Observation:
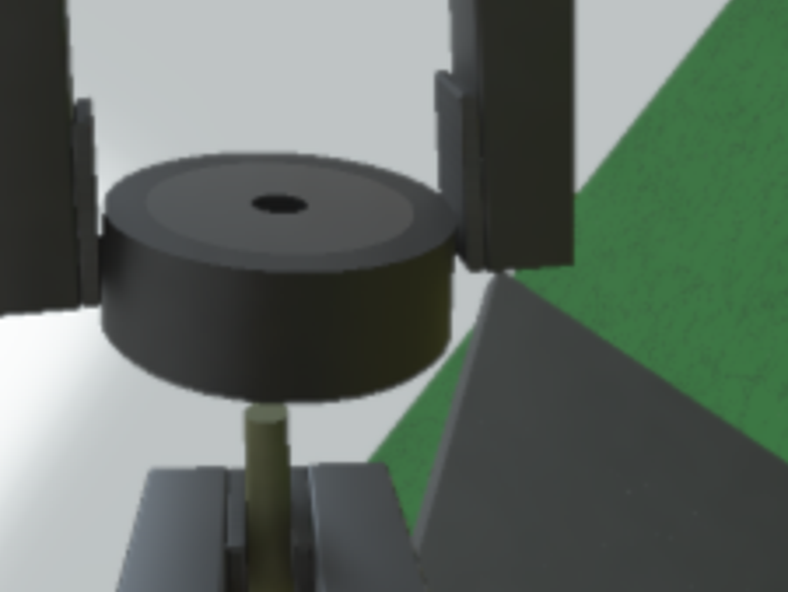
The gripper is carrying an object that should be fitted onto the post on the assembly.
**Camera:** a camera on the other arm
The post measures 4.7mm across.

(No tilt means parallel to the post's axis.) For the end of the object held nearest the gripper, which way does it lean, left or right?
right
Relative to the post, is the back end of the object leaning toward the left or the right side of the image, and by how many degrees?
Toward the right side, 3.8 degrees
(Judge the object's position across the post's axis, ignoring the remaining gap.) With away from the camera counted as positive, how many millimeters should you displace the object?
5 mm
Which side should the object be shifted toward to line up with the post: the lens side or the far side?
the far side
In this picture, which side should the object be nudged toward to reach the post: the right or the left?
It should be nudged toward the left.
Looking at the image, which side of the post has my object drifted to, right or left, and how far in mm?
Right, 1 mm
